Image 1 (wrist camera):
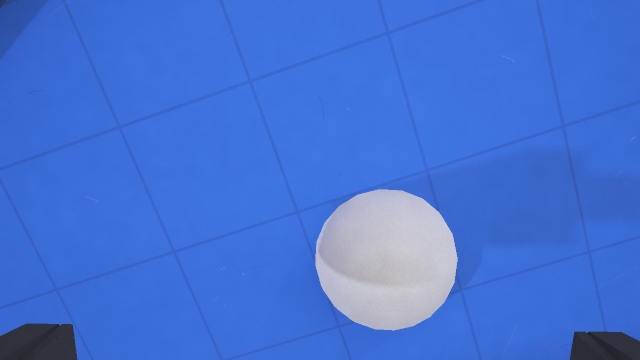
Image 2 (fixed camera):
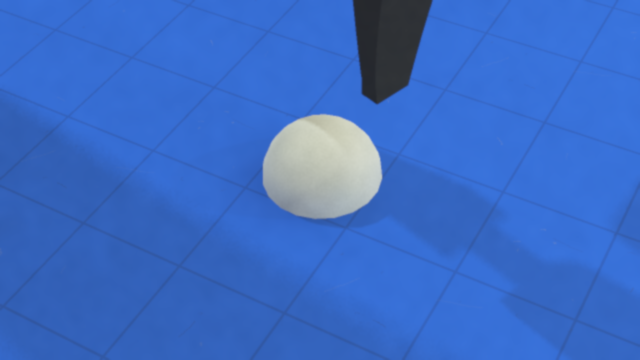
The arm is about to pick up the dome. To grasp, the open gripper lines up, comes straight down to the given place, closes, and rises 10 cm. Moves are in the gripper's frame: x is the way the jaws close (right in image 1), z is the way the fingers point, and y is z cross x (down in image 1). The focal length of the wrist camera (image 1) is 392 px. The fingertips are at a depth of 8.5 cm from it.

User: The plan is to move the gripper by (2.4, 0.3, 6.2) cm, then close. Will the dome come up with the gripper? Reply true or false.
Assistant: true

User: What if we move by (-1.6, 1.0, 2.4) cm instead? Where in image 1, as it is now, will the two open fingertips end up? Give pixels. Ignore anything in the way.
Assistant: (76, 331) and (451, 336)

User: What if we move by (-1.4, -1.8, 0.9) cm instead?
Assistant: (33, 257) and (493, 263)
